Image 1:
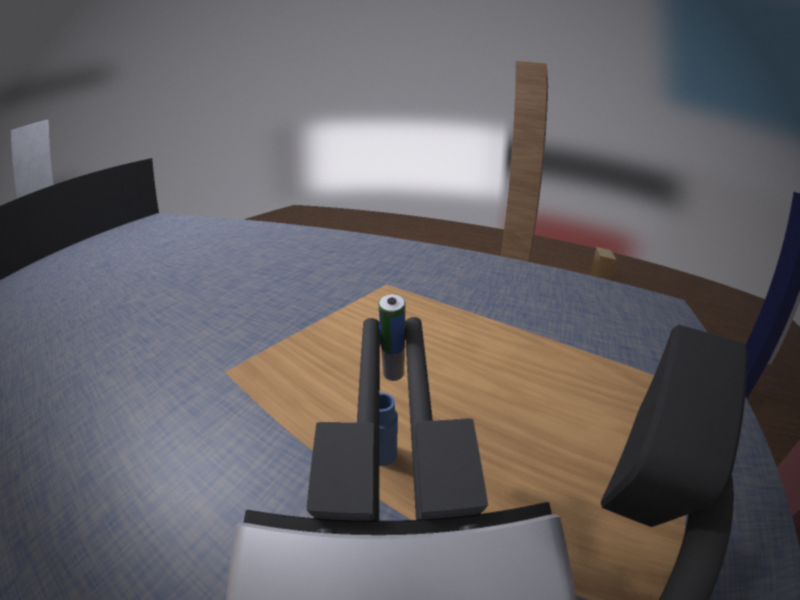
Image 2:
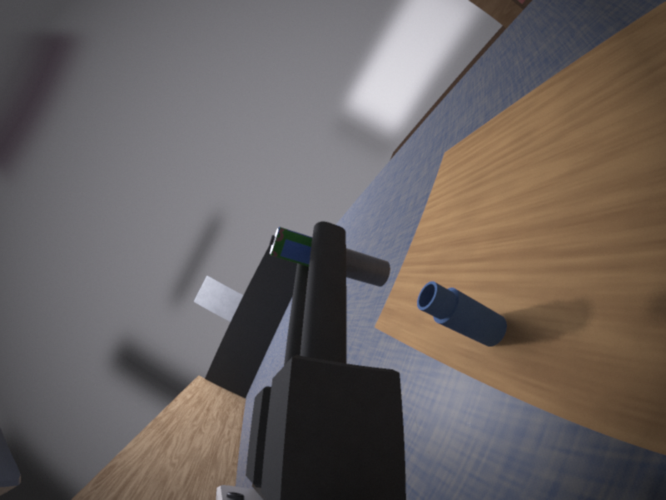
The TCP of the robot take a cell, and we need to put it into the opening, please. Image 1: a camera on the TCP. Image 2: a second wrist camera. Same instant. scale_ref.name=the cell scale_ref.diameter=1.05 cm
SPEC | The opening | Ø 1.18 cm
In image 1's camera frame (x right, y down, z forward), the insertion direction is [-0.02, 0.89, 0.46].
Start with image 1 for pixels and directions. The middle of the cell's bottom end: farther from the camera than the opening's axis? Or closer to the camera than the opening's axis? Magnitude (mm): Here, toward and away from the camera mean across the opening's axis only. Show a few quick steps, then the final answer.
Image 1: tip at [393, 372], opening at [381, 401]
Image 2: tip at [383, 274], opening at [426, 295]
Let g be the gap along the axis, d the offset away from image 1's camera, and s the offset to the right in image 1
s ≈ 6.2 mm
In image 1 it looks 13.9 mm out along the axis: 0.7 g + 0.71 d - 0.02 s = 13.9
In image 2 it looks 0.3 mm across the axis (down is positive): -0.67 d - 0.75 s = 0.3
Solving: g = 27.5 mm, d = -7.4 mm
Final answer: Closer, 7.4 mm

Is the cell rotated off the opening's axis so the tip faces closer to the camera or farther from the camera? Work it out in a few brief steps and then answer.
Tip at [393, 372]
30 mm back along its center line: [392, 328]
If it were straight, that would be at [394, 318]
The difference has a component of 8.0 px closer to the camera
At about 1.24 px/mm, that's 8.0 / 1.24 = 6.5 mm
Its rear end leans asin(6.5 / 30) = 13° that way, so its tip points farther from the camera
Final answer: Farther

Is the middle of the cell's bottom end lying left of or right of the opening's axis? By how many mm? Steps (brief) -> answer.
Tip at [393, 372], opening at [381, 401]
Gap along the axis ≈ 27.4 mm
Pushed straight in, it lands at [393, 411]
Its miss has a component of 11.5 px right
Scale that way ≈ 1.85 px/mm
Offset = 11.5 / 1.85 = 6.2 mm
Final answer: Right, 6.2 mm

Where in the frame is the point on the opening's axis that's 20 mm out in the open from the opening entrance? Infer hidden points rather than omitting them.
[381, 374]

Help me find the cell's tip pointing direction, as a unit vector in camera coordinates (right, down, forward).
[0.00, 0.77, 0.64]

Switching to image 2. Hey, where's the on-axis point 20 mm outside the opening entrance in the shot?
[391, 277]

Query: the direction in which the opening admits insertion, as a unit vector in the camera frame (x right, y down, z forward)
[0.88, 0.45, 0.13]

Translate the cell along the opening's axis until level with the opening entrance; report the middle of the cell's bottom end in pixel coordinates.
[436, 301]
